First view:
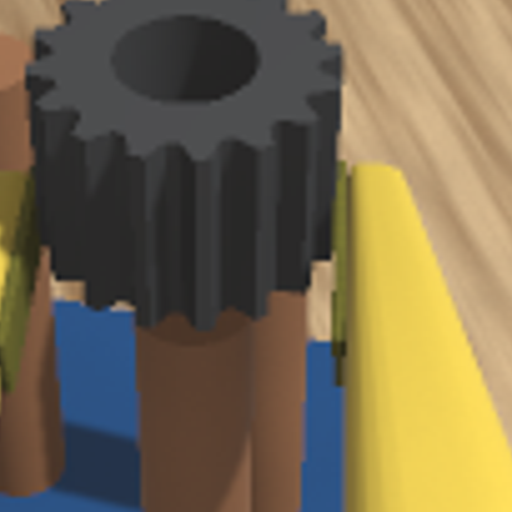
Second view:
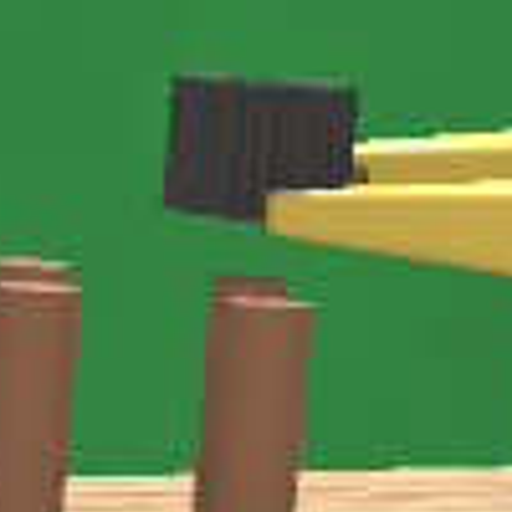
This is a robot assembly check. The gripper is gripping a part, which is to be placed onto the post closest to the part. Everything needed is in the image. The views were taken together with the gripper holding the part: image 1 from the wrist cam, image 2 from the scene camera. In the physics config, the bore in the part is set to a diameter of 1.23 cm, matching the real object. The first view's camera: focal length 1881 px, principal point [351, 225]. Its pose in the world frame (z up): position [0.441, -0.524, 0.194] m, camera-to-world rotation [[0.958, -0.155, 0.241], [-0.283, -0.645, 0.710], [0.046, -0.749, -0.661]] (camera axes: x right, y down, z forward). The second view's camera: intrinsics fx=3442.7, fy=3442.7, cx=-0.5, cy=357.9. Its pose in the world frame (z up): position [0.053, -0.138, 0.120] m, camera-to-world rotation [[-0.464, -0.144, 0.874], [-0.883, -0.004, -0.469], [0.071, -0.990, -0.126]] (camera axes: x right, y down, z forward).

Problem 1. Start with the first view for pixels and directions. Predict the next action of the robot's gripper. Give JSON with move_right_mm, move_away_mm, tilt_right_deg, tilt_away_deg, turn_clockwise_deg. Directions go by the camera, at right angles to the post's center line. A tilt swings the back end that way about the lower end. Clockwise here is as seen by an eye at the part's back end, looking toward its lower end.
{"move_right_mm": 0.4, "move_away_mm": -0.1, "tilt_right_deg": 0, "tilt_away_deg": 0, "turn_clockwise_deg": 0}
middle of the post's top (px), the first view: [193, 303]
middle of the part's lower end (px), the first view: [188, 228]
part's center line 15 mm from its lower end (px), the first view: [186, 95]
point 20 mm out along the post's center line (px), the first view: [191, 135]
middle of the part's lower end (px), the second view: [254, 213]
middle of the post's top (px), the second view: [249, 278]
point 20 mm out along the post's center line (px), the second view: [260, 138]
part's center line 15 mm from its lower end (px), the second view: [263, 108]
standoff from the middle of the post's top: 9.3 mm
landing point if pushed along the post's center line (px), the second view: [249, 278]
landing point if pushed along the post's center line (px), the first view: [189, 302]
